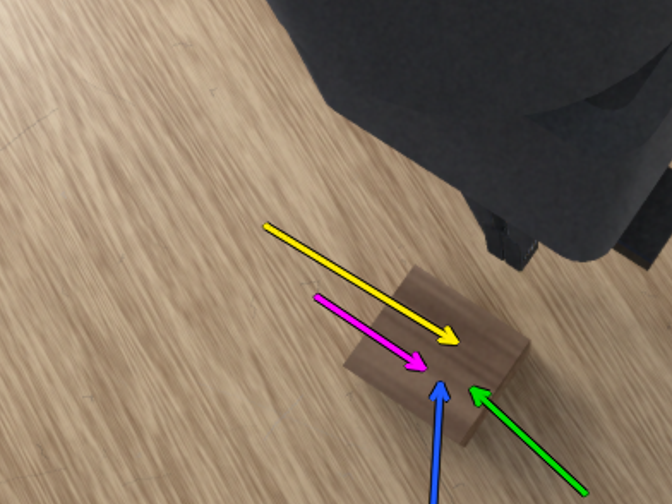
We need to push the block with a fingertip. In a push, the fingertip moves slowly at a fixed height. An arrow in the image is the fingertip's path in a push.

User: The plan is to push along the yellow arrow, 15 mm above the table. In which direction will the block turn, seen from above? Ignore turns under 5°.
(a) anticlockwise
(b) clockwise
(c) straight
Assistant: b
